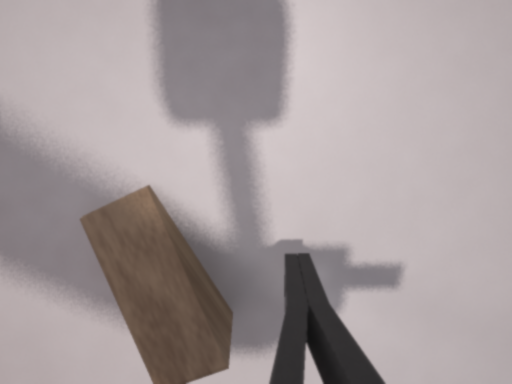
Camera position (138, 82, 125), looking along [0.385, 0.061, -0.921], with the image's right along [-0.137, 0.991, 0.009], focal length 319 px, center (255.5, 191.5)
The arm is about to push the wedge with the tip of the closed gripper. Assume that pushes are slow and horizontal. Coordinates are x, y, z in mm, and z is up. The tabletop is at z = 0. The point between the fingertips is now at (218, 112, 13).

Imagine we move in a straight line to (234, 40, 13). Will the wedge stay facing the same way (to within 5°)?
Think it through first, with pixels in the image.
The push goes from (296, 271) to (126, 283).
In the image, it goes mostly left.
The center of mass is at (169, 300).
The push's line passes above the center of mass.
Pushing left, above the center of mass, turns it counterclockwise.
Answer: No

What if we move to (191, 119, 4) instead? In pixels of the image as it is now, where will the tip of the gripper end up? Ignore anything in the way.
(322, 207)

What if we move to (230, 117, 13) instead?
(302, 293)

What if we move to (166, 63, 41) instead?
(167, 158)

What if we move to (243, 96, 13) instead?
(252, 311)
